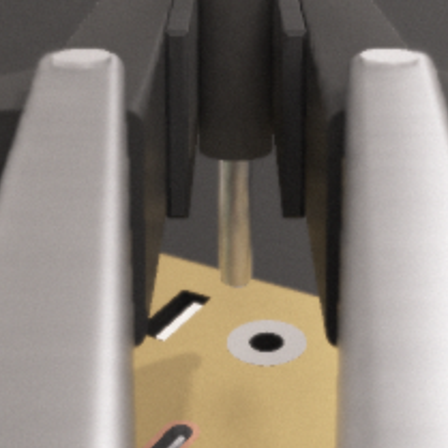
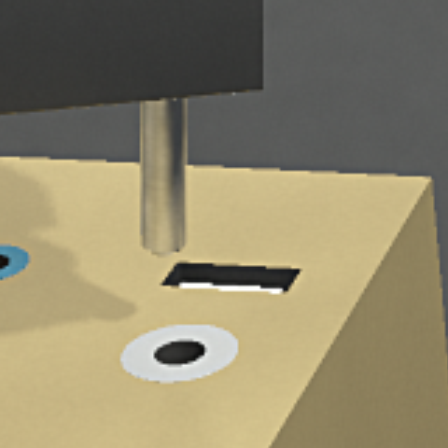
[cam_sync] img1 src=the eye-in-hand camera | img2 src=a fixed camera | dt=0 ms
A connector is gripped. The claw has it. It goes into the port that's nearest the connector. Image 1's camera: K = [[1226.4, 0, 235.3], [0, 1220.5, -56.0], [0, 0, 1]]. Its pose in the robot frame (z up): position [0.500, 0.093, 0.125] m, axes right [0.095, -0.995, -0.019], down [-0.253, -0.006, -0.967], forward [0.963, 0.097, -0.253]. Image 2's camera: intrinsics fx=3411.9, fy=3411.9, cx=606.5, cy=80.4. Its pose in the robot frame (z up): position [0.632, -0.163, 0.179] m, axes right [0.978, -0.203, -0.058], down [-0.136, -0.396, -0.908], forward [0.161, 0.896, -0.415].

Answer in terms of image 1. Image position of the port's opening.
(266, 342)

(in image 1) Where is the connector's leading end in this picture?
(235, 283)

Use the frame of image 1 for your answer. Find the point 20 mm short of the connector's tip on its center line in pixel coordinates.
(235, 134)

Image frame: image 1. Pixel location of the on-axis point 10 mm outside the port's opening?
(265, 273)

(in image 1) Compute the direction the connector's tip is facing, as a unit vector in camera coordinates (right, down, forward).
[0.00, 0.99, 0.15]

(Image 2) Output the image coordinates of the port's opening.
(179, 352)

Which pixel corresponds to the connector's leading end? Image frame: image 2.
(163, 248)

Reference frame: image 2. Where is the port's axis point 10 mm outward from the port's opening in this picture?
(167, 252)

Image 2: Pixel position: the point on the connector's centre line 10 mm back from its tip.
(163, 146)

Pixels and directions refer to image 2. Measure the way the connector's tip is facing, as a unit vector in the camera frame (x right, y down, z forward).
[-0.05, 0.91, 0.40]

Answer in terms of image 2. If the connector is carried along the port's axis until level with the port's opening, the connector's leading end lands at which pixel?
(174, 333)

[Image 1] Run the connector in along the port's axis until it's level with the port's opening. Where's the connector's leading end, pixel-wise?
(237, 342)

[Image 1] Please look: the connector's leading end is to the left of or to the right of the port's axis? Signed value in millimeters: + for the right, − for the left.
-4

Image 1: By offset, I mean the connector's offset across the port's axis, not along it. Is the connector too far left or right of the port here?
left

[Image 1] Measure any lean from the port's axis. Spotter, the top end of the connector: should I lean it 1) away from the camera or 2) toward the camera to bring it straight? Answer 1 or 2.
2

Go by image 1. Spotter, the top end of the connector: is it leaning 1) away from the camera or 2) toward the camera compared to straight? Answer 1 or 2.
1

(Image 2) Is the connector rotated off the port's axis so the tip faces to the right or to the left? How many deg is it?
Left, 6 deg

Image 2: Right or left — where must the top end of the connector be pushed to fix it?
It must be pushed to the left.
